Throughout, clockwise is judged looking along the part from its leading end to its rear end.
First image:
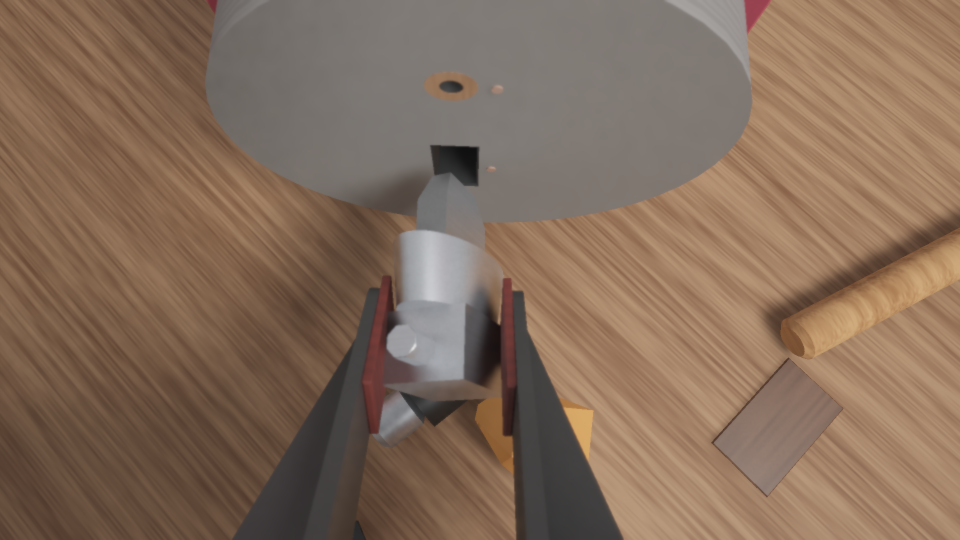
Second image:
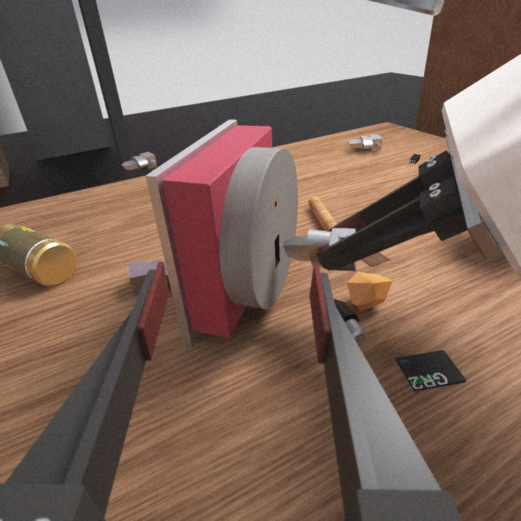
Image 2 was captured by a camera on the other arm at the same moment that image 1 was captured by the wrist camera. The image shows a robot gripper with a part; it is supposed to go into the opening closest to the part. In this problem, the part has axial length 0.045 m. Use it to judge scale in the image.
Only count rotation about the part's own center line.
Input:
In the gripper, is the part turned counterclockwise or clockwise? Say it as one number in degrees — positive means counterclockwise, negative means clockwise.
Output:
-25
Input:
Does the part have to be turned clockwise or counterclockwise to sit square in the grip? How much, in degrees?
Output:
counterclockwise, 25°
